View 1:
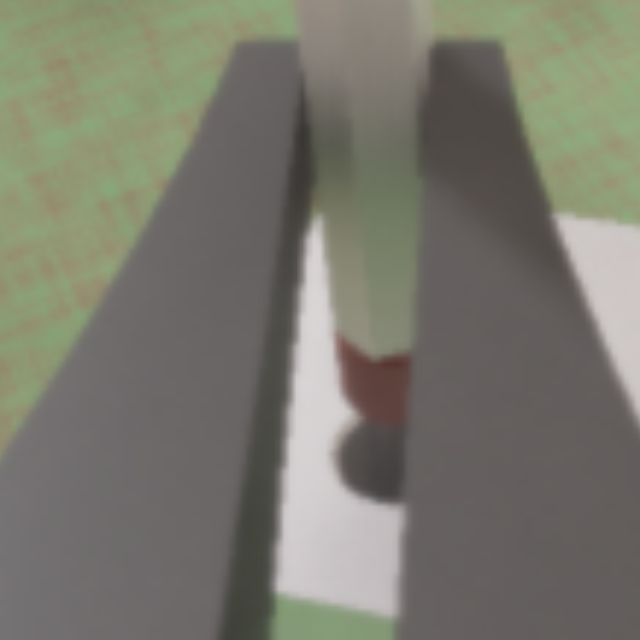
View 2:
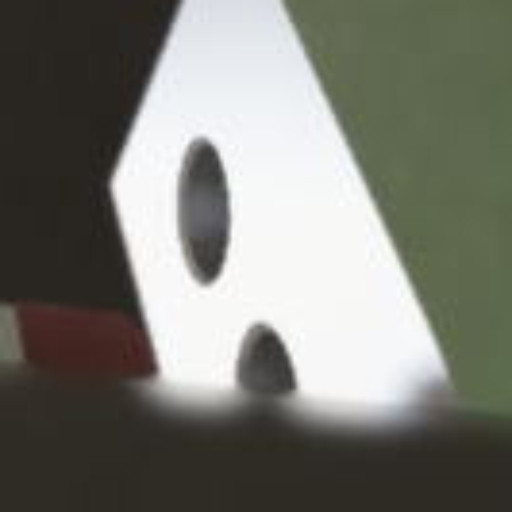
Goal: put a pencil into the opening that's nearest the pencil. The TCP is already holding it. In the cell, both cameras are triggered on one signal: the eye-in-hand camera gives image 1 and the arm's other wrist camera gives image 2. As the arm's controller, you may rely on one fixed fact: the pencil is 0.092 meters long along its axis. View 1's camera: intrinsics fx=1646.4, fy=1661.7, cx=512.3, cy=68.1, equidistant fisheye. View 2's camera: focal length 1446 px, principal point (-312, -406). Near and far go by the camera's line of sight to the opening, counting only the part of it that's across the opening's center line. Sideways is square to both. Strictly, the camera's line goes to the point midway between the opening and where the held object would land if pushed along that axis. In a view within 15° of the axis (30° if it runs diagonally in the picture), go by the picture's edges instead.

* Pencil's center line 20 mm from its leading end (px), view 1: (380, 217)
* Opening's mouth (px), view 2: (266, 410)
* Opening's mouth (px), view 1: (395, 452)
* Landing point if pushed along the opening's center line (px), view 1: (400, 451)
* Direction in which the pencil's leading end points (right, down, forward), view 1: [0.00, 0.76, 0.66]
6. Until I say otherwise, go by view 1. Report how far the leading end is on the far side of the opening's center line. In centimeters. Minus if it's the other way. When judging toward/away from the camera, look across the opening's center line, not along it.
0.01
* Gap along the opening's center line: 0.88 cm
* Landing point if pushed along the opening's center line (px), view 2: (267, 404)
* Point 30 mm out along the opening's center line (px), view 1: (373, 206)
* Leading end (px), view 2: (140, 389)
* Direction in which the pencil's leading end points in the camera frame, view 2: [0.99, 0.13, 0.02]
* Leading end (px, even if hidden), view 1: (394, 388)
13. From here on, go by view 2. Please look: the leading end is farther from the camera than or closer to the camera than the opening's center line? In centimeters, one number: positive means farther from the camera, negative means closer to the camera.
-0.02
